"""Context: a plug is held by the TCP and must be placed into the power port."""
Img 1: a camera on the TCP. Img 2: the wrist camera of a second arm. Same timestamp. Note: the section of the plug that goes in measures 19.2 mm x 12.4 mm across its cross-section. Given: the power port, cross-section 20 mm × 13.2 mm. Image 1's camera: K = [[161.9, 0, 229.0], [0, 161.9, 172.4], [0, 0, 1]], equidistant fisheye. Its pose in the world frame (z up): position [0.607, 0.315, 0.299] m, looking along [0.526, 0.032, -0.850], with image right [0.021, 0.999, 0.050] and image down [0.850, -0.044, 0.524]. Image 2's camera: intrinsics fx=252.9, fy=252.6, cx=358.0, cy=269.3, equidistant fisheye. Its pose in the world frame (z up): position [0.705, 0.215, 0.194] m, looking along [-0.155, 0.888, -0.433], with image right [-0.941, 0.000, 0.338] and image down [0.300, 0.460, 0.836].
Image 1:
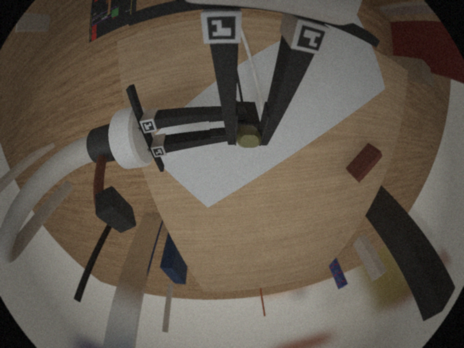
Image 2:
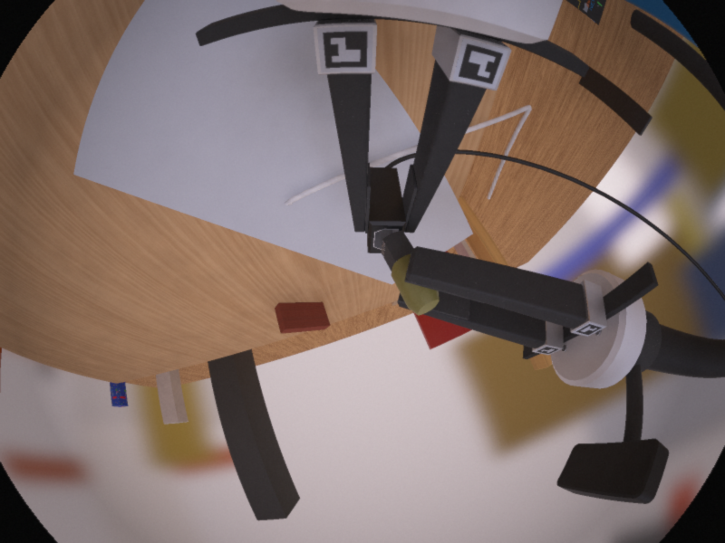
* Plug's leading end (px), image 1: [245, 129]
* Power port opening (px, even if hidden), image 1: [245, 129]
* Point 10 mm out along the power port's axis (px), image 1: [245, 135]
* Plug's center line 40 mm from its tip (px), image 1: [249, 139]
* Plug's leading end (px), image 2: [390, 242]
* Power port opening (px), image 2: [385, 239]
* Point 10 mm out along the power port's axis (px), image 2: [386, 253]
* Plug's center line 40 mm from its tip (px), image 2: [423, 298]
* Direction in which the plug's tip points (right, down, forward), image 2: [-0.37, -0.79, 0.48]
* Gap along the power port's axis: 2.4 mm
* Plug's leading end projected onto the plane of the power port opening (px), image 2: [390, 239]
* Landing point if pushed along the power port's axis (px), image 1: [245, 127]
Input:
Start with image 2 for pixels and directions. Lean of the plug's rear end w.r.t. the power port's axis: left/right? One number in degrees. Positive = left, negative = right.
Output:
-22
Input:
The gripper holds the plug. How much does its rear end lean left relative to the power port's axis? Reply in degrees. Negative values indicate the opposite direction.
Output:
-22
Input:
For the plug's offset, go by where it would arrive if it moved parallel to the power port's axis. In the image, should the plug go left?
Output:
Yes
